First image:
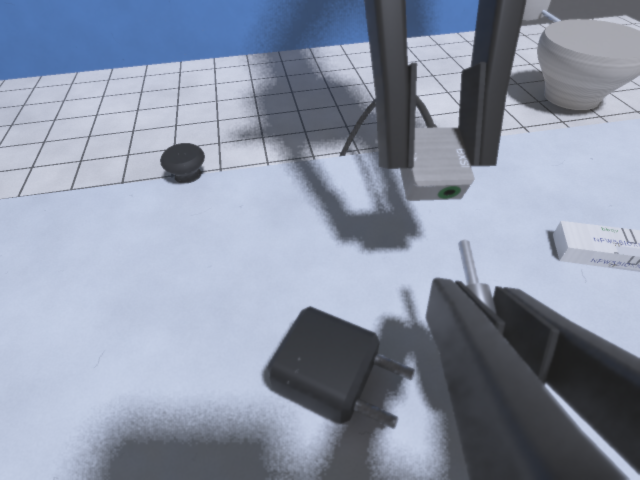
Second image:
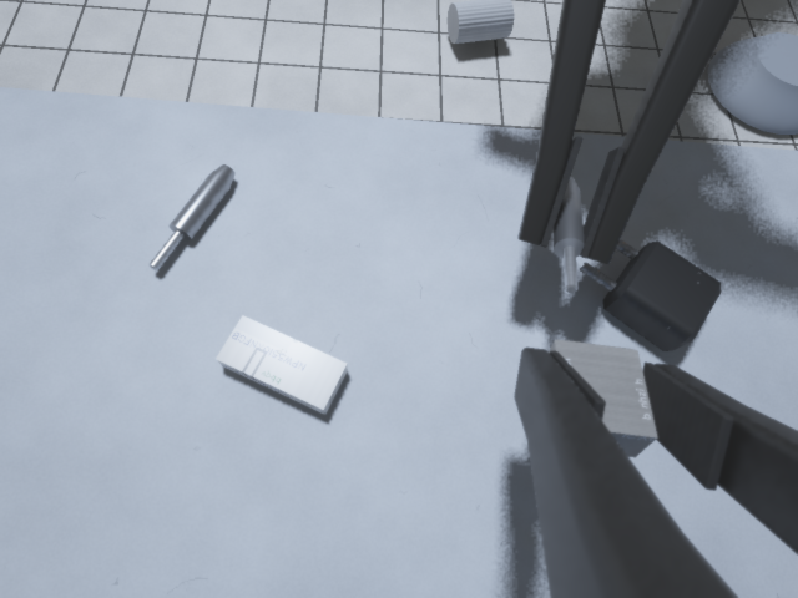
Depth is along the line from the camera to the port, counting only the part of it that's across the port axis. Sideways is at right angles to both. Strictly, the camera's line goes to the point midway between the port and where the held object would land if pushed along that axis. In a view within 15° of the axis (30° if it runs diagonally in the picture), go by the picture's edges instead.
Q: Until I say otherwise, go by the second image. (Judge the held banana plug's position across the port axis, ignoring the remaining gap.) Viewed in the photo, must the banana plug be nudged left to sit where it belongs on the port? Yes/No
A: Yes

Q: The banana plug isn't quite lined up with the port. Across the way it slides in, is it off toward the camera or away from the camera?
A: toward

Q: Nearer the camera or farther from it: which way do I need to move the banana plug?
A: Farther from it.

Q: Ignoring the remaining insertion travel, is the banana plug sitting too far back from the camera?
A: No.

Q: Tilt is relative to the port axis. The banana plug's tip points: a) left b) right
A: a

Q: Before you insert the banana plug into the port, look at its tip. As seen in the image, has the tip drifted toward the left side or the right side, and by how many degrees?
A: The left side, 4 degrees
